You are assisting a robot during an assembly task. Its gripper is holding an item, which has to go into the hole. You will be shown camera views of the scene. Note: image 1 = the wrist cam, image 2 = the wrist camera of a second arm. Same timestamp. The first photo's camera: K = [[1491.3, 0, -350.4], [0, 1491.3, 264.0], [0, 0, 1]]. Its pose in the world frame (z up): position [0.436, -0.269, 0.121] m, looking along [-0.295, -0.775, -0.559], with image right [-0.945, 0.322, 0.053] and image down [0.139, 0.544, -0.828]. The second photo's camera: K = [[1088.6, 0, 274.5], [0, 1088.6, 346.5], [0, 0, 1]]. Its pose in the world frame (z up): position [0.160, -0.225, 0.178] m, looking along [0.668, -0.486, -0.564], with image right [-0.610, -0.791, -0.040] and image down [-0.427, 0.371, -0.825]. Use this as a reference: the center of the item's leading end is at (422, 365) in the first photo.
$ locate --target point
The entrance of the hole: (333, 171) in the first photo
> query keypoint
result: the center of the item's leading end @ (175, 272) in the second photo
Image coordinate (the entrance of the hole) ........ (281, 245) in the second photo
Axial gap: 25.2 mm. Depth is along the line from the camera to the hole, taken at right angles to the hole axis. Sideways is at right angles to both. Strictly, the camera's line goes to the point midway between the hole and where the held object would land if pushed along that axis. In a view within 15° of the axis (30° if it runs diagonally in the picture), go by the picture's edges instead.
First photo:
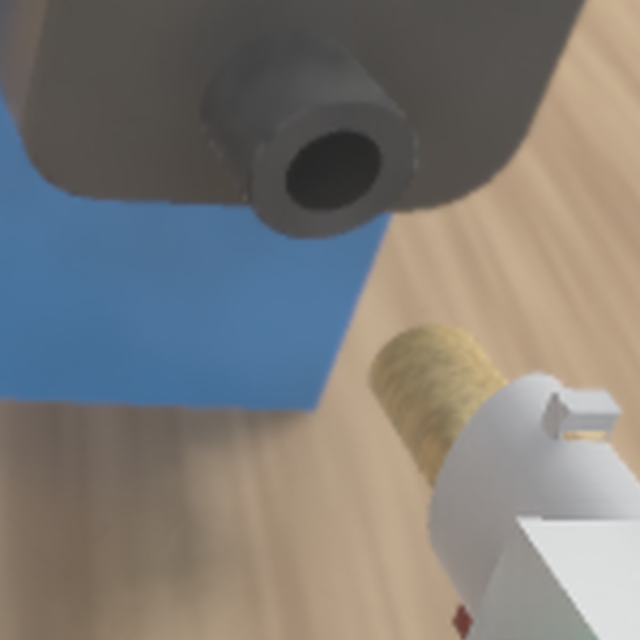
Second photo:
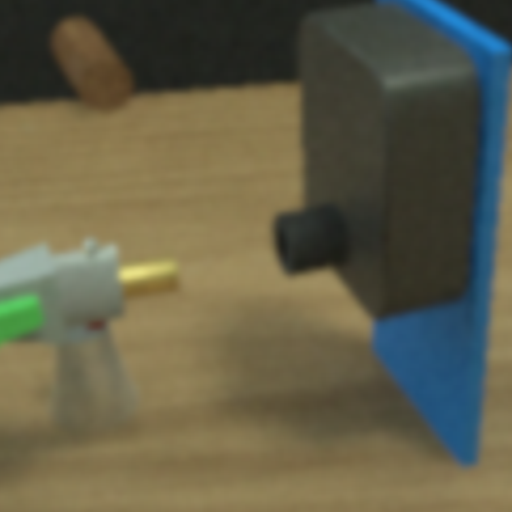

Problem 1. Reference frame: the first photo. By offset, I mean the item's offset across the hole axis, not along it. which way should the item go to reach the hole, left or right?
right

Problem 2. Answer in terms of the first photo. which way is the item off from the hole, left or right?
left

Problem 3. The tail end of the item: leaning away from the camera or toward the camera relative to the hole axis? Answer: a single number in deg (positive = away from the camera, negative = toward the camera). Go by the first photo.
-2

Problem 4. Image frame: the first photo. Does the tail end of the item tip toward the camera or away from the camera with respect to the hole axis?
toward

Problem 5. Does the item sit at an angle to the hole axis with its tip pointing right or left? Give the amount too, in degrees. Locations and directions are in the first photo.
1° right

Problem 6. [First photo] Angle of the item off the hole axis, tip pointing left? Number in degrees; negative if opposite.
-1
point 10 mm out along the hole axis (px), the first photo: (378, 231)
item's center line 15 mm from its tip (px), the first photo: (511, 496)
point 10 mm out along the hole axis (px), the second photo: (240, 254)
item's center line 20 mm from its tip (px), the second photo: (88, 287)
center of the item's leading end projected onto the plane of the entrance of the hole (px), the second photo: (279, 251)
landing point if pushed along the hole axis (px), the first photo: (301, 195)
